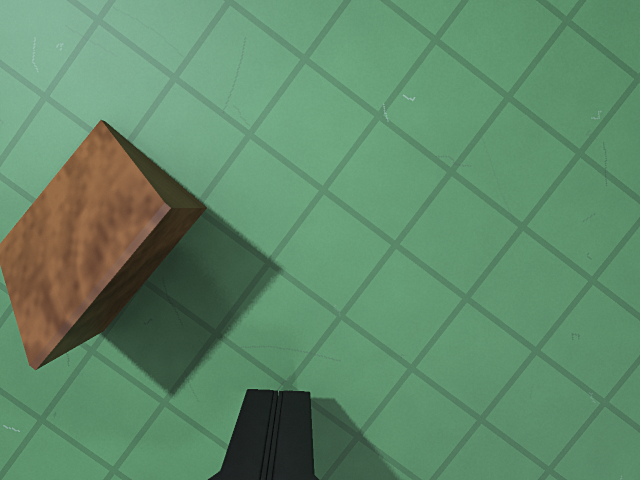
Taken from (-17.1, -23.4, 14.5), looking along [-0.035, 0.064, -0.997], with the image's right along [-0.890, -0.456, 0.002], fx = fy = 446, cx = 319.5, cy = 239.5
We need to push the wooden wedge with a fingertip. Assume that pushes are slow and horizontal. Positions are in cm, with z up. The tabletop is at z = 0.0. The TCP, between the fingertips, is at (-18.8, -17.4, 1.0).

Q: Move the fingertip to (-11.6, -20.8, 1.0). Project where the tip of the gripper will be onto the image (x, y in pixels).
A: (118, 201)

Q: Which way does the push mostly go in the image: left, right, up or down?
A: up

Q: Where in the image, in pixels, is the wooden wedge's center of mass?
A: (100, 243)

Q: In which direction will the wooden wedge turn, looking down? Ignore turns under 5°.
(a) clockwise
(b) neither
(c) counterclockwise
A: c

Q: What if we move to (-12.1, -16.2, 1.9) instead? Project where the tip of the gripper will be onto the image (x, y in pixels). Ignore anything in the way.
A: (50, 351)

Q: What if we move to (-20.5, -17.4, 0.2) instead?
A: (328, 416)

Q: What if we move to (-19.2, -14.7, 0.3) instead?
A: (256, 471)

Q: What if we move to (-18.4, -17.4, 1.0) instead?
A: (267, 398)

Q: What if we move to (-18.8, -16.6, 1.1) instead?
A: (266, 427)
